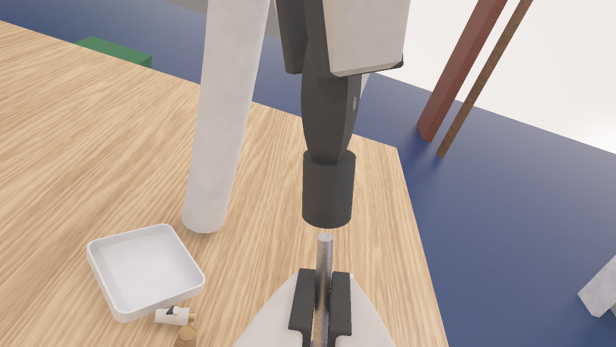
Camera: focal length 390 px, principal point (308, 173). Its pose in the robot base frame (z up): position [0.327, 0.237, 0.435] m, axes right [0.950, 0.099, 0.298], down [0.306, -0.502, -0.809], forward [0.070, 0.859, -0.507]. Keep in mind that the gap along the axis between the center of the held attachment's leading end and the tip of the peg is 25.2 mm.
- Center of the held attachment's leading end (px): (326, 216)
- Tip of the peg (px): (325, 236)
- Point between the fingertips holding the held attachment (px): (337, 70)
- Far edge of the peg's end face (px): (325, 232)
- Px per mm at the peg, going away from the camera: 1.6
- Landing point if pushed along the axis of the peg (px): (322, 293)
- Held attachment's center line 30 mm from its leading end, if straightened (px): (332, 99)
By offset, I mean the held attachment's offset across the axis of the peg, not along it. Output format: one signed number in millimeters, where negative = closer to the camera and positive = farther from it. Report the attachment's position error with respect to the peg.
-28.3
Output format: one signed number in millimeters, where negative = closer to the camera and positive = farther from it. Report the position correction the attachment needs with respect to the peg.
28.3
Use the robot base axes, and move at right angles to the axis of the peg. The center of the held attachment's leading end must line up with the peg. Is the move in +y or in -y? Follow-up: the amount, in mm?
+y, 28.2 mm
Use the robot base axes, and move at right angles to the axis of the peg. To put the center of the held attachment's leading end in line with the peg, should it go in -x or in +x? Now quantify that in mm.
+x, 0.1 mm
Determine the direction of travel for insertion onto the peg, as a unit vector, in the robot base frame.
[0.28, -0.10, -0.95]
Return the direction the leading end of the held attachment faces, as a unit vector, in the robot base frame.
[0.28, -0.10, -0.95]
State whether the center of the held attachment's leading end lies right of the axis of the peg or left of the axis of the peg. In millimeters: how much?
0.0 mm
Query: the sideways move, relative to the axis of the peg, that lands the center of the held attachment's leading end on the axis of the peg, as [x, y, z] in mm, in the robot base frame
[0.1, 28.2, -3.0]
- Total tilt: 0 degrees
